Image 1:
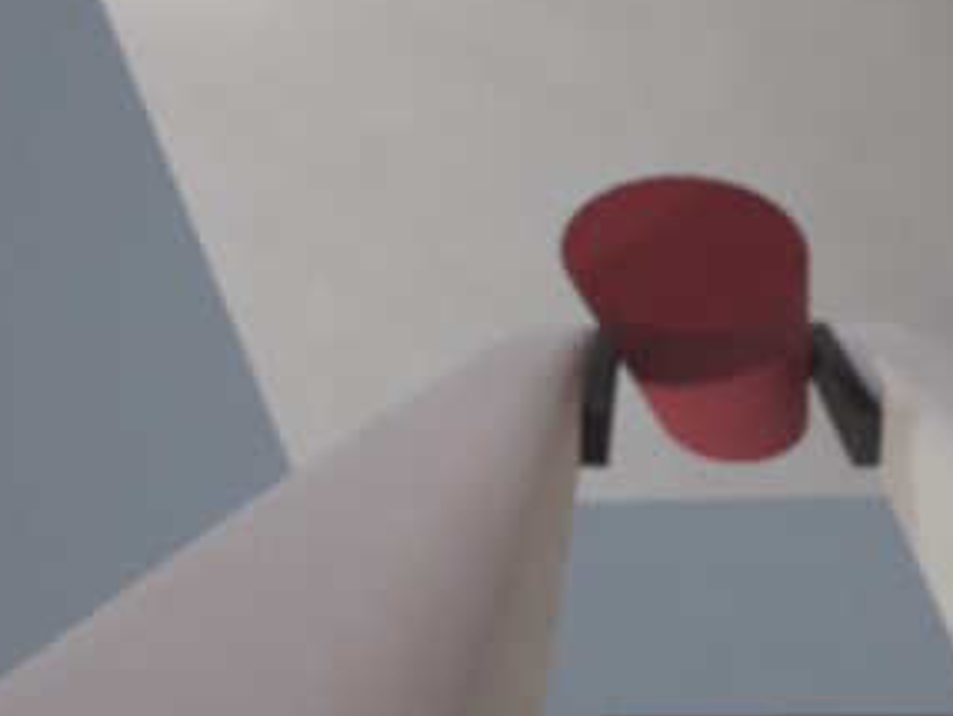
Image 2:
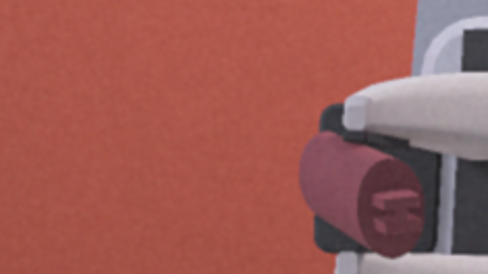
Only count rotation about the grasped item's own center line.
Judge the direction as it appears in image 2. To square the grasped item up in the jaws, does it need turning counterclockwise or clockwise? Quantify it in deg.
clockwise, 10°
